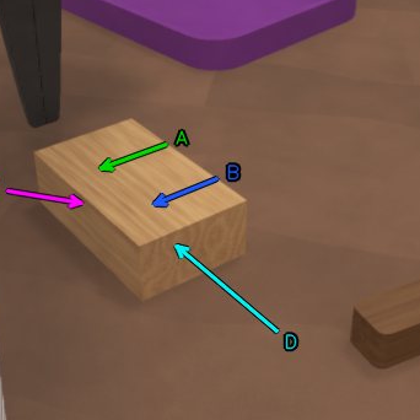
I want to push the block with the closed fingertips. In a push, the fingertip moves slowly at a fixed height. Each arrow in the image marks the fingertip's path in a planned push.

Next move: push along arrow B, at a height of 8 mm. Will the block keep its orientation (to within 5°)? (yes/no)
yes
